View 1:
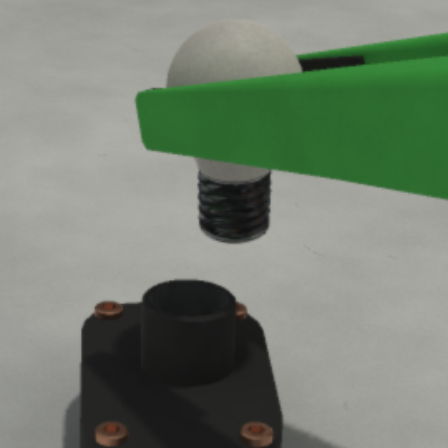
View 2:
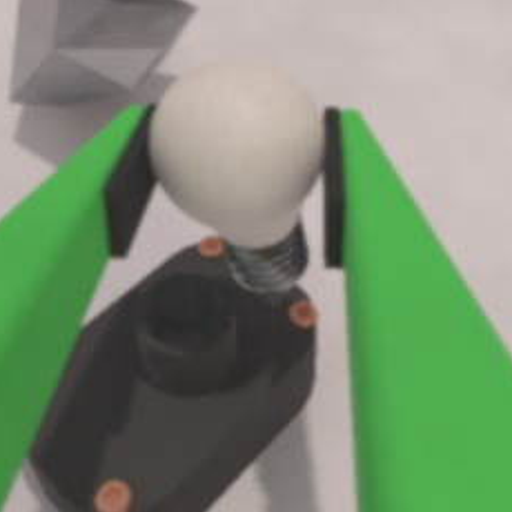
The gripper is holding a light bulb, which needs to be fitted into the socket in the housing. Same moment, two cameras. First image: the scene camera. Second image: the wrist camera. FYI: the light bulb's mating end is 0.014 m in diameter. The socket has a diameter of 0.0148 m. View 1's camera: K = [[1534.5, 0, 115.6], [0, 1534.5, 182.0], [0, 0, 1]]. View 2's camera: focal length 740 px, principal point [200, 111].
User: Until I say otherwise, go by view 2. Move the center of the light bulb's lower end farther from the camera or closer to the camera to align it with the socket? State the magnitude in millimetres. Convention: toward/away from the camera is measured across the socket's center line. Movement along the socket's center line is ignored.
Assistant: closer, 1.8 mm
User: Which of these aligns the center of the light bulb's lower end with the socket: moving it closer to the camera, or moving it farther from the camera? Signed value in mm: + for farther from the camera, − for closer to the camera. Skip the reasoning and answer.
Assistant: -1.8
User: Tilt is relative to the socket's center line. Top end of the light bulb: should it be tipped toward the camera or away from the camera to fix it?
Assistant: away
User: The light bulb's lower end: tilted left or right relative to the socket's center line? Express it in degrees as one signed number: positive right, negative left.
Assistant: 9
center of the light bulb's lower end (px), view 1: [234, 225]
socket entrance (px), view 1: [189, 298]
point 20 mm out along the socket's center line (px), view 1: [192, 199]
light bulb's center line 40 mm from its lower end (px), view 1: [235, 37]
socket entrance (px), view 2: [183, 310]
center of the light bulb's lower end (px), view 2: [270, 260]
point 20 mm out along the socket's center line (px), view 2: [171, 235]
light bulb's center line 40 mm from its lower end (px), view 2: [222, 91]
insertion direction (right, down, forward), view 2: [0.08, 0.77, 0.63]
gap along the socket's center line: 9.2 mm
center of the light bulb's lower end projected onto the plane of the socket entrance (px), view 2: [271, 294]
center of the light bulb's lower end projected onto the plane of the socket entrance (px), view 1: [232, 269]
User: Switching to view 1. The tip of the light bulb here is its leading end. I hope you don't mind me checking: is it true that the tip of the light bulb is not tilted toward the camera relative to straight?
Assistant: Yes
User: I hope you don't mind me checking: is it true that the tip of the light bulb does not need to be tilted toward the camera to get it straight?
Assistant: No
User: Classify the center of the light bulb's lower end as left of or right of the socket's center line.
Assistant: right
